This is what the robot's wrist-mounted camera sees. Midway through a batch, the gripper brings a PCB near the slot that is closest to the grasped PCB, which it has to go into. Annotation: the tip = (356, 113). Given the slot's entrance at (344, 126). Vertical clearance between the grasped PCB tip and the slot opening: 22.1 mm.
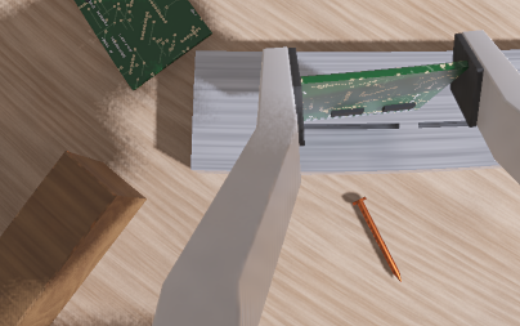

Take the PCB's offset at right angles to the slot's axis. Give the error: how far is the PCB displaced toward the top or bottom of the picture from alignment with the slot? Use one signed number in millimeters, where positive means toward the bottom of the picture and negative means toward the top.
-0.7 mm
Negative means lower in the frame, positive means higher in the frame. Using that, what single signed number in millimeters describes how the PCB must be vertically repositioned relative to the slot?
-0.7 mm
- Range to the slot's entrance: 20.2 cm
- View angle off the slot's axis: 9°
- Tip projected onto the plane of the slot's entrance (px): (350, 124)
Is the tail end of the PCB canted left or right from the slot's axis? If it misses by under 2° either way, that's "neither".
neither
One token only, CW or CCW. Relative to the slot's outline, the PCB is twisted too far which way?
CCW
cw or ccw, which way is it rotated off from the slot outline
ccw
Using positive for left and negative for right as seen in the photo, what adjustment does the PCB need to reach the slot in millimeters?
+1.8 mm
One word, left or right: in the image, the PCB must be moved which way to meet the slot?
left
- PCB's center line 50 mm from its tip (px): (383, 76)
